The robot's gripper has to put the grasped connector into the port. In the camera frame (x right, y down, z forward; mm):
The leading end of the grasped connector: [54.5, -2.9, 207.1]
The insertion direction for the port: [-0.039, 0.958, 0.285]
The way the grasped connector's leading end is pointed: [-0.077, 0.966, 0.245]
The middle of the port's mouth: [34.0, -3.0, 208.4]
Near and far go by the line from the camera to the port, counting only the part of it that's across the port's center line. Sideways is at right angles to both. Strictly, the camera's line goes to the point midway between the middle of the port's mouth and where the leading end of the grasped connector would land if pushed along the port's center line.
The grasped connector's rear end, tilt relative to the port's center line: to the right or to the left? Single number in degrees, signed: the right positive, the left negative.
1.6
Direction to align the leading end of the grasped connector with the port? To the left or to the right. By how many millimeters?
left, 20.3 mm
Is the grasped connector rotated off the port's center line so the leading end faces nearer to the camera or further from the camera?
nearer
